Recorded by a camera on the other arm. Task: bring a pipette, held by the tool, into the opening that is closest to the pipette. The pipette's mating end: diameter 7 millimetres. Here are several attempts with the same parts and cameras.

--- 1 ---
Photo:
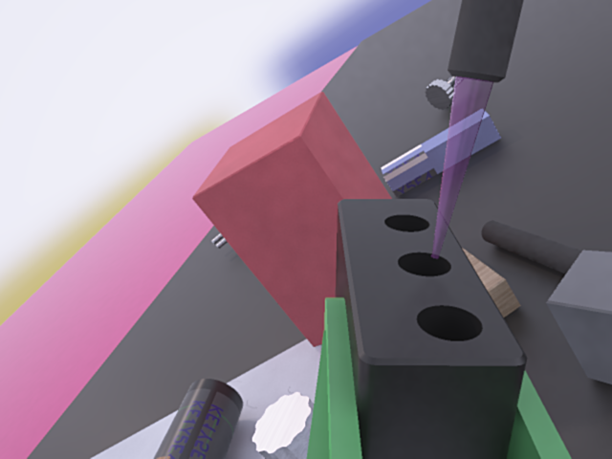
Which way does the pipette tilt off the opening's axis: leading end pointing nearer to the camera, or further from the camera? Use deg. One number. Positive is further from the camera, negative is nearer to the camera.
-9

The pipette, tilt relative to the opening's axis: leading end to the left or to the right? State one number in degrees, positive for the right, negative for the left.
-6

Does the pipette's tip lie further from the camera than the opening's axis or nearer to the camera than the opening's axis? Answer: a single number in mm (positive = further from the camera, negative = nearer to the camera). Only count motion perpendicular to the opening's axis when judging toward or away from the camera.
-2.7

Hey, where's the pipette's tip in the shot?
[435, 257]

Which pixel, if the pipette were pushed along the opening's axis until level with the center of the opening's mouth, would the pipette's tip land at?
[433, 270]

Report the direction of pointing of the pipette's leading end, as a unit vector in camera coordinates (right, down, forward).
[-0.14, 0.95, 0.28]

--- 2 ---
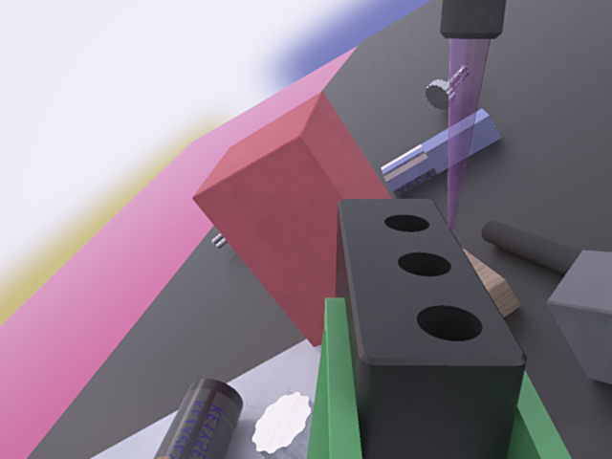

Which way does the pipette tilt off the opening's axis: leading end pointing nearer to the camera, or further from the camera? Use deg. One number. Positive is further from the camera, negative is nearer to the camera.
-4

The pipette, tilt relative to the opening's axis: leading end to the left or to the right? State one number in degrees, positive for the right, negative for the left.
1

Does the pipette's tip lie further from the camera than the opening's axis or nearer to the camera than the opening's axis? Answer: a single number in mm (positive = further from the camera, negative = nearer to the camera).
-2.8

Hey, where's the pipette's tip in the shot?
[450, 228]

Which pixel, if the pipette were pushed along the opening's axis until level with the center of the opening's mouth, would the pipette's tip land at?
[445, 272]

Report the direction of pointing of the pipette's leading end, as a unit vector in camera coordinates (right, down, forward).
[0.00, 0.94, 0.35]

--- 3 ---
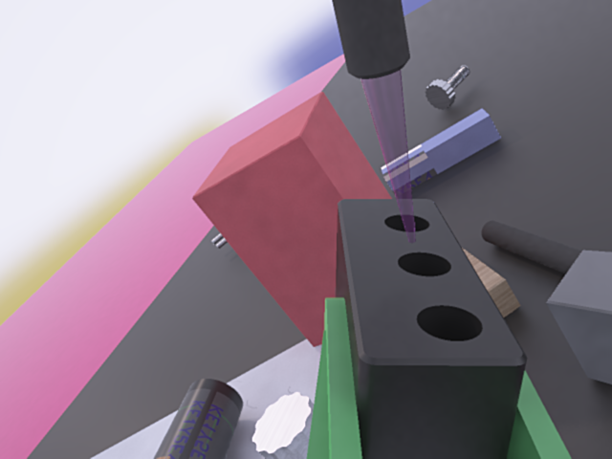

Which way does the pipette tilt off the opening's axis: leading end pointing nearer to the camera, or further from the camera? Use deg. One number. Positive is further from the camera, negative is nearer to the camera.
11

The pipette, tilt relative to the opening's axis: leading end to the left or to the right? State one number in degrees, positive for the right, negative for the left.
13

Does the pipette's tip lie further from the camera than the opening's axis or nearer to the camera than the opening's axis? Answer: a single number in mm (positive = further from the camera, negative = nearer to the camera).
-4.5

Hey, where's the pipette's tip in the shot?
[412, 241]

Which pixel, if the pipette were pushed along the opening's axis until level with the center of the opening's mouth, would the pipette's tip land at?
[409, 272]

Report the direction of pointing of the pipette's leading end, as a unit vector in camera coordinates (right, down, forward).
[0.26, 0.82, 0.51]
